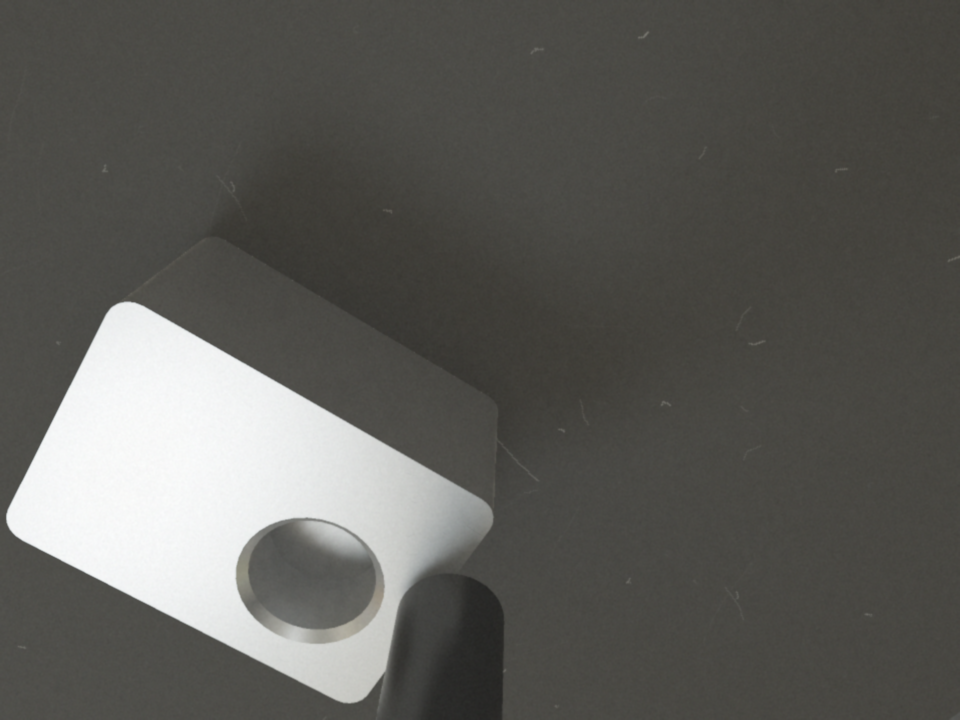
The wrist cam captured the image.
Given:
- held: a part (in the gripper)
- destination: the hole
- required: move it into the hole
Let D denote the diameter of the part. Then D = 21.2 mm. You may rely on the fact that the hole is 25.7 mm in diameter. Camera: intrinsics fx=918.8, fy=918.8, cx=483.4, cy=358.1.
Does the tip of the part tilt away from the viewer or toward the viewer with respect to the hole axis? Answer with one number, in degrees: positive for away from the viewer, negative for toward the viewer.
0.0
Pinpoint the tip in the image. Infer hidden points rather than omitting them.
[450, 619]
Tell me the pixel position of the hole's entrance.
[309, 582]
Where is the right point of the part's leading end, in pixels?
[502, 630]
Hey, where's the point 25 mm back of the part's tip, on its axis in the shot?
[440, 710]
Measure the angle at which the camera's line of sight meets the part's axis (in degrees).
37.2°
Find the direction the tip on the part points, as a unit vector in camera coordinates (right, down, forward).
[0.03, -0.36, 0.93]
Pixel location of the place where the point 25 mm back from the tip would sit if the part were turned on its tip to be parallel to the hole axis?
[440, 710]
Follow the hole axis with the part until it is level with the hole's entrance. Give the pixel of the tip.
[451, 611]
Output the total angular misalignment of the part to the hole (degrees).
0.0°
